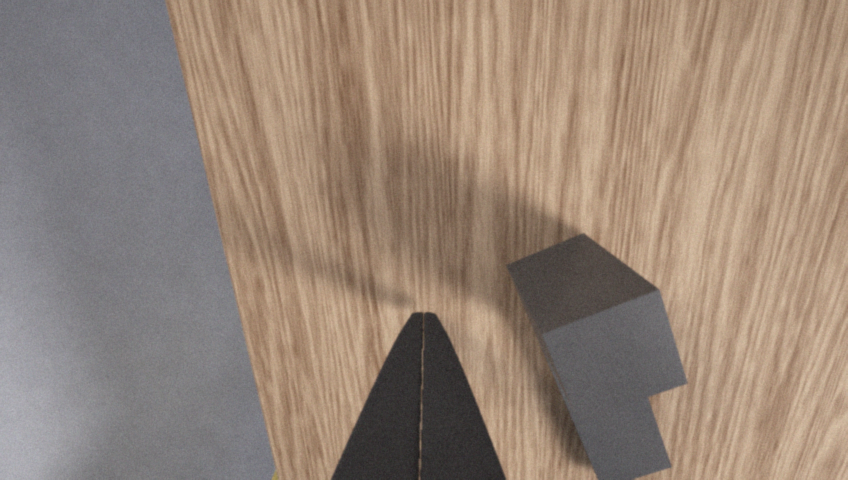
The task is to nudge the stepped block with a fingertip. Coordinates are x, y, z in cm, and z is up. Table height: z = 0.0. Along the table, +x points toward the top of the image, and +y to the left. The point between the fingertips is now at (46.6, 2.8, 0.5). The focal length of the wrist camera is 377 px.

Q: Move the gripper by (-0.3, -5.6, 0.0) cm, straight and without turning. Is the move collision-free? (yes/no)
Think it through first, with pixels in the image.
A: Path of the gripper's tip: (423, 316) to (551, 323)
Height above the table: 0.5 cm to 0.5 cm
After 3.1 cm, a finger hits the stepped block at (569, 396).
Answer: no
